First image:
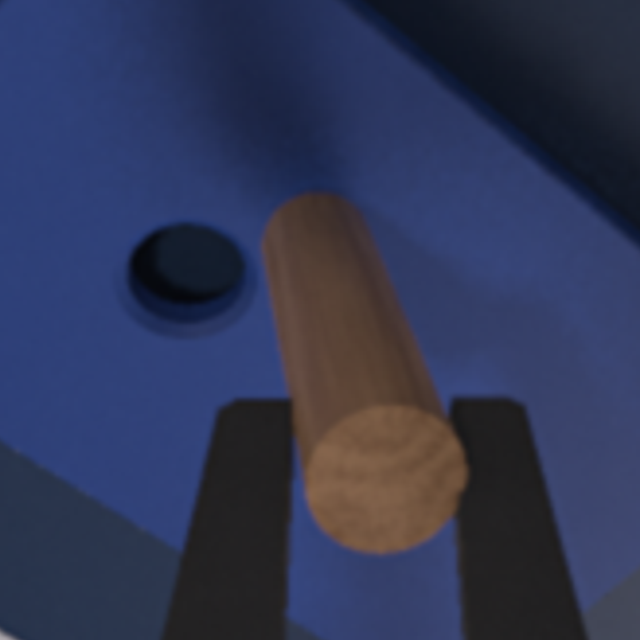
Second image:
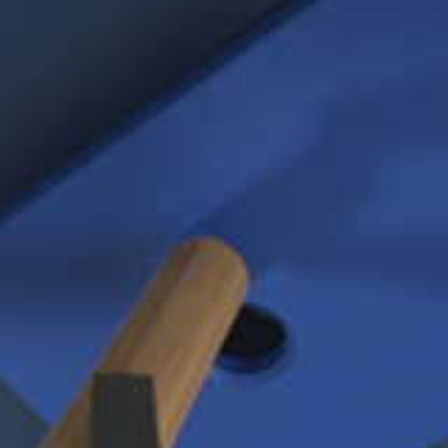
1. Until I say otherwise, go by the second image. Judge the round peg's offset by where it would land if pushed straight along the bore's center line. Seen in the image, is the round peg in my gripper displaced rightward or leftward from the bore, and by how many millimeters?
Leftward, 5.0 mm
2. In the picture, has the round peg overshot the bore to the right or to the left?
It has overshot to the left.
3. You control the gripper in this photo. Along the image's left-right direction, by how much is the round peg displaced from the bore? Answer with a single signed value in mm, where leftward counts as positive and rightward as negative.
+5.0 mm
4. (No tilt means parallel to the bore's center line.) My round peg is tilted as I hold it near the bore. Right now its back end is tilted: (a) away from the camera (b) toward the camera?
b
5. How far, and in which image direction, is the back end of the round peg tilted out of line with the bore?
12° to the left
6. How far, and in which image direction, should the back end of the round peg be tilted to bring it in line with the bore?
12° to the right
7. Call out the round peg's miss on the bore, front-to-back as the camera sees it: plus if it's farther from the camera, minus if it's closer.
-12.7 mm
